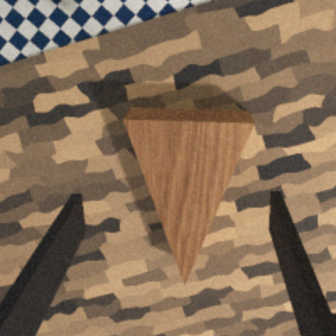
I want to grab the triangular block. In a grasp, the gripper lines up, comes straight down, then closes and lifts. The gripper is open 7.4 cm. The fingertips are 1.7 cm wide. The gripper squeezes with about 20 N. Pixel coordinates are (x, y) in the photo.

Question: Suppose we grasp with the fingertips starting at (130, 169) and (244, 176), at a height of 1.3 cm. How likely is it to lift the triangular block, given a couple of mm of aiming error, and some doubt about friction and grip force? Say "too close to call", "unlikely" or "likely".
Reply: likely
